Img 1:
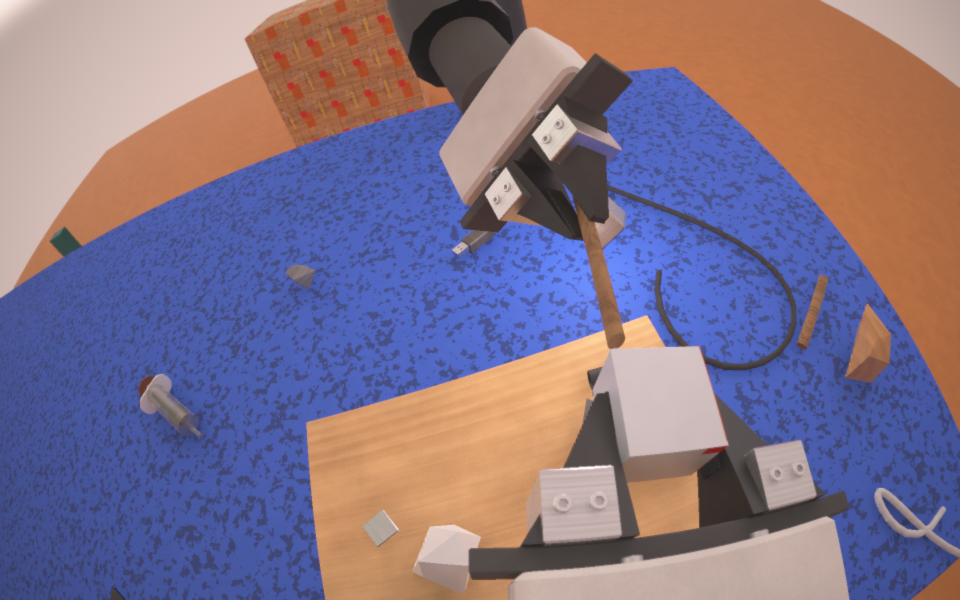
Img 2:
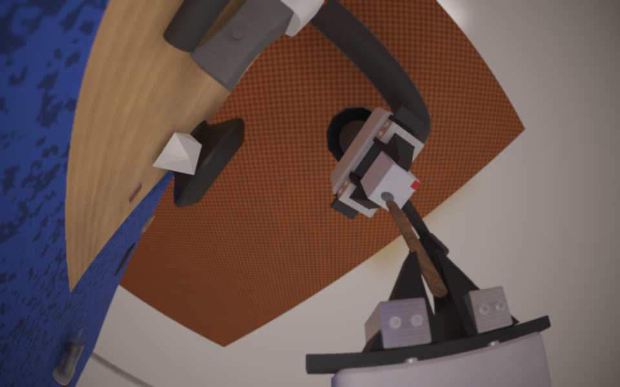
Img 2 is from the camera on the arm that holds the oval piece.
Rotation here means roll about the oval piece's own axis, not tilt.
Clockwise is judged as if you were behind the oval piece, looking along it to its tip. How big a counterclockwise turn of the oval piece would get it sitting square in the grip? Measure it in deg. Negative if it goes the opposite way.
32
